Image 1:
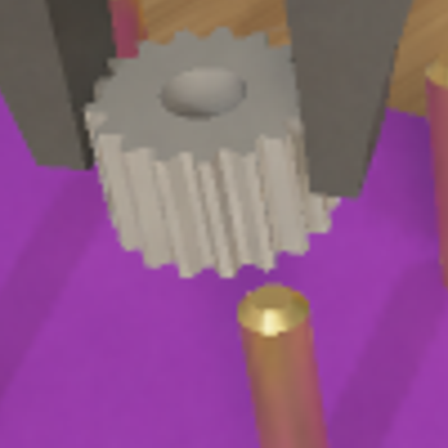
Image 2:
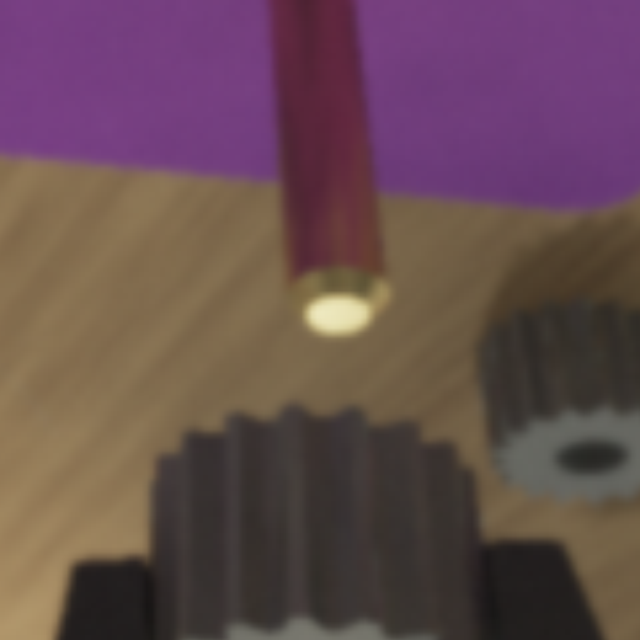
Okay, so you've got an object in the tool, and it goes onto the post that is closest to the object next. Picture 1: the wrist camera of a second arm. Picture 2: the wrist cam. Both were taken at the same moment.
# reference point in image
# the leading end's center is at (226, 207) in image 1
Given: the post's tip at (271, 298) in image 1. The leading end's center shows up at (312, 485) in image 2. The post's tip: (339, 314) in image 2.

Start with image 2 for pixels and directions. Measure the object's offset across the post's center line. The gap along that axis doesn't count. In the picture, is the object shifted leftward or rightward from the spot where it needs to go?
It's shifted leftward.
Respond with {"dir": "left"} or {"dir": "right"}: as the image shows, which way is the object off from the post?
{"dir": "left"}
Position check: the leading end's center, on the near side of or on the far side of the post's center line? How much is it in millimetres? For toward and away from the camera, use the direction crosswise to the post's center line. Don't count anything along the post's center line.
1.0 mm to the far side
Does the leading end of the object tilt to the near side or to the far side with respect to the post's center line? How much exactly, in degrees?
0.0°
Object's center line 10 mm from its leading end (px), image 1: (210, 126)
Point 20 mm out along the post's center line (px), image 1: (247, 144)
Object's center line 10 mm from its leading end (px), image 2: (318, 631)
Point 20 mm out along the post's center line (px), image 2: (362, 583)
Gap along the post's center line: 12.7 mm
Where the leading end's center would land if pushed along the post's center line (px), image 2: (300, 323)
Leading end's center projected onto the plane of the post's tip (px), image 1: (242, 301)
